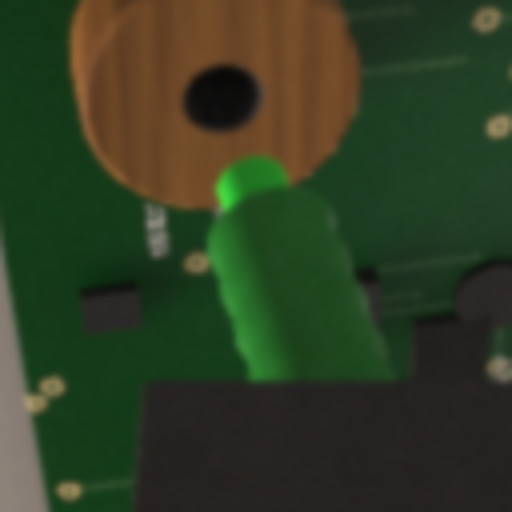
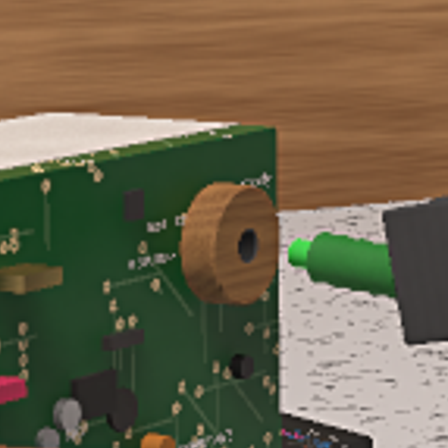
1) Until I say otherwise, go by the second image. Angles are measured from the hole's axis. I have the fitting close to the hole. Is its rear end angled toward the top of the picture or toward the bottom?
Bottom
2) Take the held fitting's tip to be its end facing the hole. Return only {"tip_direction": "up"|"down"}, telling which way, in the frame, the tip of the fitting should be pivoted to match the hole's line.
{"tip_direction": "down"}
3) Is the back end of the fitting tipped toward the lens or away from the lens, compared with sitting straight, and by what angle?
Toward the lens, 3°
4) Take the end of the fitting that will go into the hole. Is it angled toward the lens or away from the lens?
Away from the lens
